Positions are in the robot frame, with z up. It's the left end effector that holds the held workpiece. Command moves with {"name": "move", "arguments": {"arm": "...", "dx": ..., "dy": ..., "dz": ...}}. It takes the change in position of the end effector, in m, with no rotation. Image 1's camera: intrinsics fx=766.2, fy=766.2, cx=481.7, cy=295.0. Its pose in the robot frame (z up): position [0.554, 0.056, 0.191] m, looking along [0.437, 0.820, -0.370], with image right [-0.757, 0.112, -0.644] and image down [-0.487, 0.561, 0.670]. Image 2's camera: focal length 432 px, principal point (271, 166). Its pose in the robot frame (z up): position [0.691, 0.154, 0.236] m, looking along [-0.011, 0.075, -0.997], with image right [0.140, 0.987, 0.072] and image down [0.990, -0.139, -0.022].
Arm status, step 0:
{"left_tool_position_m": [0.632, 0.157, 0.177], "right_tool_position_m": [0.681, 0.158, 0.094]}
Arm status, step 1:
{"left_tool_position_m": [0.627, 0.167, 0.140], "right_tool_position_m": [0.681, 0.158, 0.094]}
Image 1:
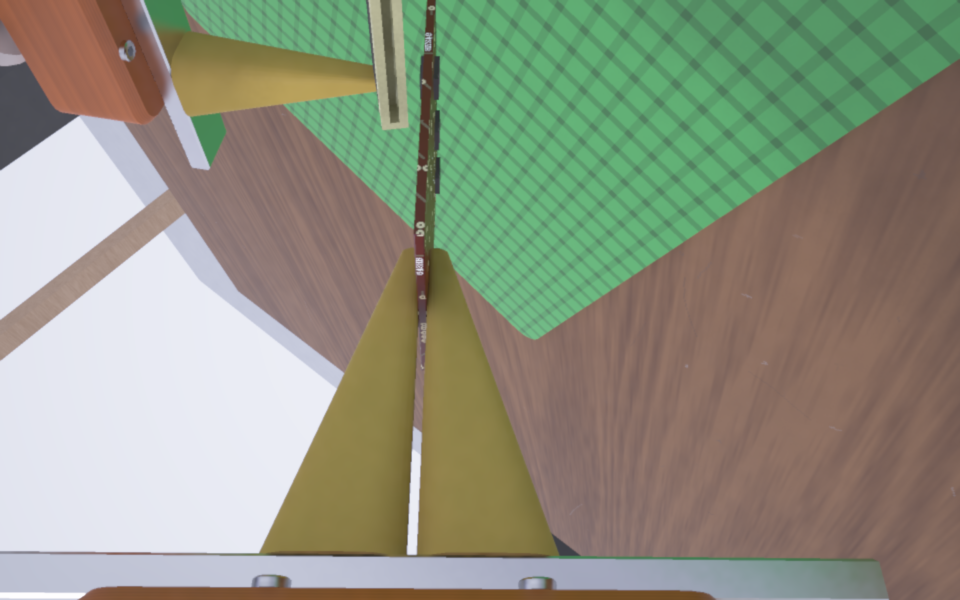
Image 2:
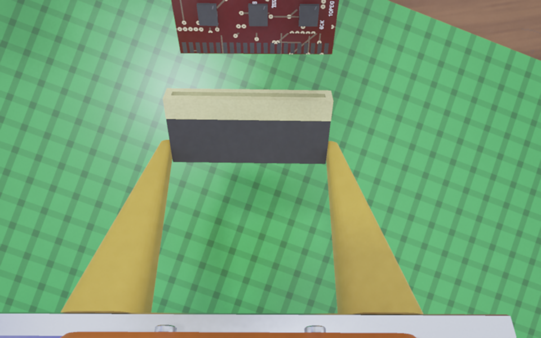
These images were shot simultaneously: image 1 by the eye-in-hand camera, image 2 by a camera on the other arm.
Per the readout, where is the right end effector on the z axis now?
0.094

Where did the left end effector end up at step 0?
[0.632, 0.157, 0.177]
